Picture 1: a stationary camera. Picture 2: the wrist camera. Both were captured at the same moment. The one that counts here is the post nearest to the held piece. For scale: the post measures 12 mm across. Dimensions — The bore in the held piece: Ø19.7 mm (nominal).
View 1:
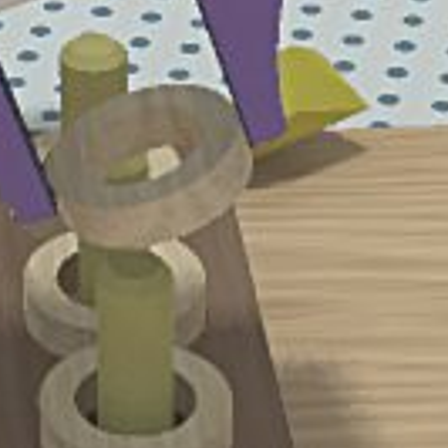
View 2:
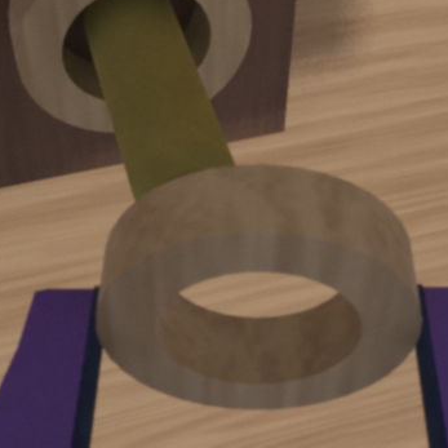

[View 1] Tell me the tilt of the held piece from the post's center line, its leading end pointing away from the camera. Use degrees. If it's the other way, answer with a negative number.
2
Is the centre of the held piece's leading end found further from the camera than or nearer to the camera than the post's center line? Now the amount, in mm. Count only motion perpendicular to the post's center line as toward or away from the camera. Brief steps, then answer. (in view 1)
View 1: leading end at (157, 185), post at (134, 264)
View 2: leading end at (258, 264), post at (189, 193)
Let g be the gap along the axis, d the offset away from view 1's camera, and s the offset to the right in view 1
s ≈ 3.6 mm
In view 1 it looks 12.3 mm out along the axis: 0.82 g + 0.57 d = 12.3
In view 2 it looks 9.0 mm out along the axis: 0.78 g - 0.6 d + 0.19 s = 9.0
Solving: g = 12.9 mm, d = 3.0 mm
Answer: 3.0 mm further
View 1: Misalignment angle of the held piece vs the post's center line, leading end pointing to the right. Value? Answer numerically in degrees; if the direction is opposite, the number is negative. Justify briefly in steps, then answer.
Leading end at (157, 185)
10 mm back along its center line: (137, 134)
If it were straight, that would be at (156, 130)
The difference has a component of 19.5 px to the left
At about 6.56 px/mm, that's 19.5 / 6.56 = 3.0 mm
Its tail end leans asin(3.0 / 10) = 17° that way, so its leading end points to the right
Answer: 17
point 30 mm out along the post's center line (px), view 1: (133, 101)
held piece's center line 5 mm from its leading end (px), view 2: (258, 306)
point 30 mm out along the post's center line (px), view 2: (274, 438)
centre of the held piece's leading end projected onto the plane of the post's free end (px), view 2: (222, 171)
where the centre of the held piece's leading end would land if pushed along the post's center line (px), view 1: (157, 254)
